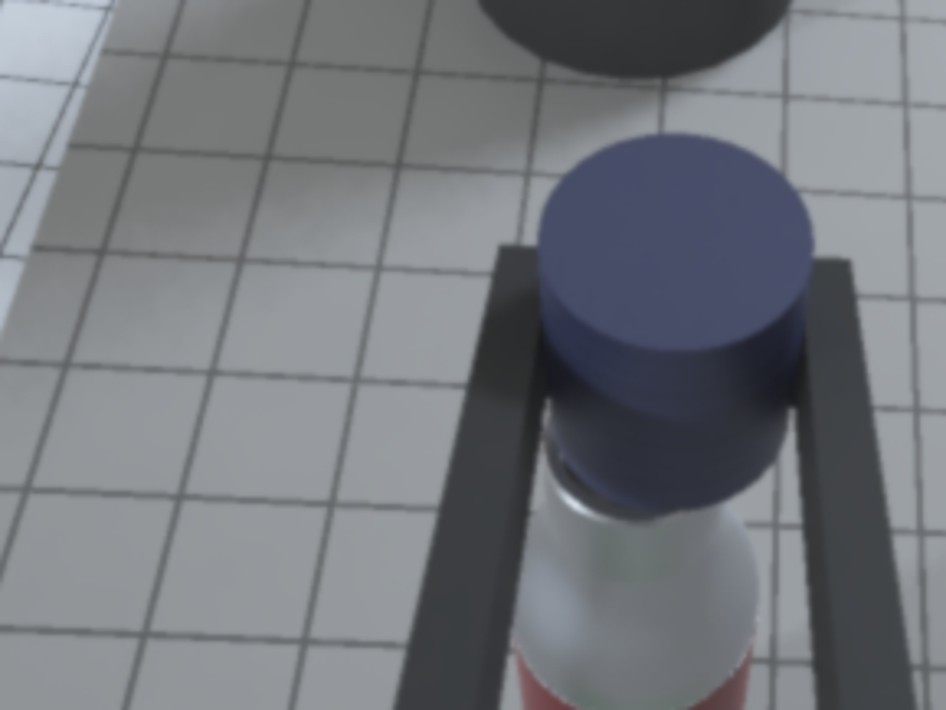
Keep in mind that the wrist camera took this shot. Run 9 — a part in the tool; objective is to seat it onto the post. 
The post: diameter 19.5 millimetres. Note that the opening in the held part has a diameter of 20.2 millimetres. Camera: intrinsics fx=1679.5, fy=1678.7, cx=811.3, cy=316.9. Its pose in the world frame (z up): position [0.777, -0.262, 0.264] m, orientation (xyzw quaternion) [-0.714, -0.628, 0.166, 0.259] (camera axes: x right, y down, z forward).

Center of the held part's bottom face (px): (670, 408)
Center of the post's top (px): (636, 441)
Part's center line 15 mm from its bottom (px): (673, 323)
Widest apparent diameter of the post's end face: 189 px
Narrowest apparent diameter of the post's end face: 160 px
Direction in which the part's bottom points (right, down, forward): [-0.09, 0.58, 0.81]
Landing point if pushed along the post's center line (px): (669, 436)
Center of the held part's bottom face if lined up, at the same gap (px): (636, 413)
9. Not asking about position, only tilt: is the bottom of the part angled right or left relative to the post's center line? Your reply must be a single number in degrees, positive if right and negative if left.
0
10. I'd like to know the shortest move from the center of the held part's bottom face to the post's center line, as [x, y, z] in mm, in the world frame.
[0.2, -3.5, 0.0]
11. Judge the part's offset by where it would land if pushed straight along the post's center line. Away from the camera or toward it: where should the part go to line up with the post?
Toward it
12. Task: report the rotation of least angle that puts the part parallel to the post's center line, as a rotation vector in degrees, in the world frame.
[0, 0, 0]
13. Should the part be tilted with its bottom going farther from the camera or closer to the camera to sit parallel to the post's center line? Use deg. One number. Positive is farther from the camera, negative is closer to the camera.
0
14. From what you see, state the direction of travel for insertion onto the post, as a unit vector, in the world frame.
[0.00, 0.00, -1.00]
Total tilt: 0 deg
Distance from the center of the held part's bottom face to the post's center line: 3 mm
